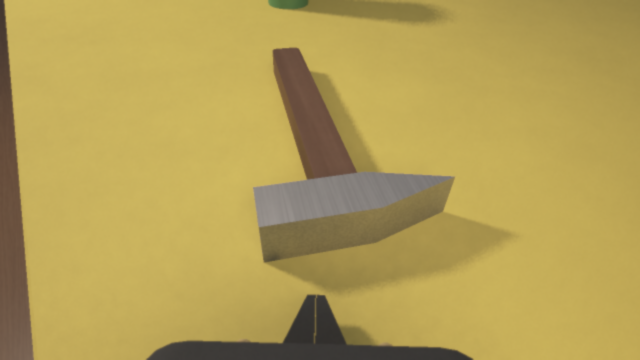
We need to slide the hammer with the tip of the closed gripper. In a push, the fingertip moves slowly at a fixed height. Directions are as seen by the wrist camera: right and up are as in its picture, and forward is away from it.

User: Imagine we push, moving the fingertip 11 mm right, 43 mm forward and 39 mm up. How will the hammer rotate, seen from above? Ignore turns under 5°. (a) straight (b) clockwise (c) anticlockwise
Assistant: a
